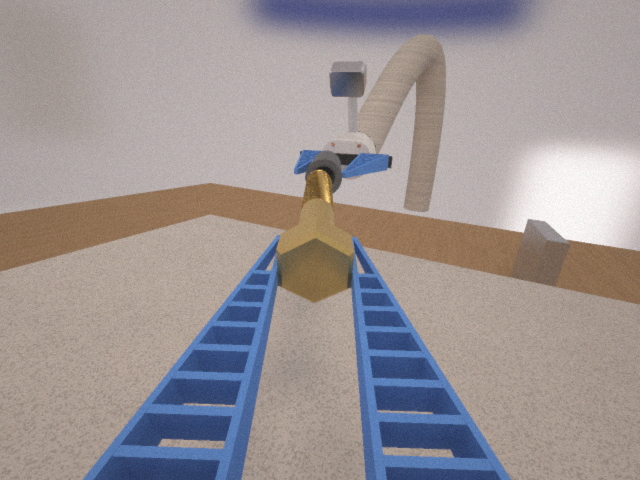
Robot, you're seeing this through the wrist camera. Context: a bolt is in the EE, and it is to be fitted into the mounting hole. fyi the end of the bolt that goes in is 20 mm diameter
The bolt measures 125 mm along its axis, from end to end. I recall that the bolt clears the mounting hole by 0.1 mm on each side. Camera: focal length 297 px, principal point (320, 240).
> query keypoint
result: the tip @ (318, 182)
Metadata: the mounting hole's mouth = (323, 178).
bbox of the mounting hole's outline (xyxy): [312, 166, 334, 189]
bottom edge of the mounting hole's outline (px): (323, 189)
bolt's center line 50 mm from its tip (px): (317, 205)
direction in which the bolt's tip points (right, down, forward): [0.01, -0.47, 0.88]
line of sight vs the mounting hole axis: 9.9°
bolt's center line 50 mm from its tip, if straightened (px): (314, 196)
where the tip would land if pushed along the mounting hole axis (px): (321, 174)
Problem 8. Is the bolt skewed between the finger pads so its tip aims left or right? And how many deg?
left, 0.7°
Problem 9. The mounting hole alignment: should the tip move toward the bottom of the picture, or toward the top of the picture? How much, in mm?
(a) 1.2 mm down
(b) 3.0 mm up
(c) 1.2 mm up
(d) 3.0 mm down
d
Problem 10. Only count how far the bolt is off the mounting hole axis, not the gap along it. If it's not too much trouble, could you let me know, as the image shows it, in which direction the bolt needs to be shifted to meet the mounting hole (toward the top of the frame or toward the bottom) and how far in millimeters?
Toward the bottom of the frame, 3.0 mm
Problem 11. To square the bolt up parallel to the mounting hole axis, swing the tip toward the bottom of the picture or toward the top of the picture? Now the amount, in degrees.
down, 6.5°
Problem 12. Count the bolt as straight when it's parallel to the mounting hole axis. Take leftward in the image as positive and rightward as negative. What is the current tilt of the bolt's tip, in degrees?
2.5°
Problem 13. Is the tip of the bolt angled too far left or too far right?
Too far left
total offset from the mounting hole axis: 3.7 mm
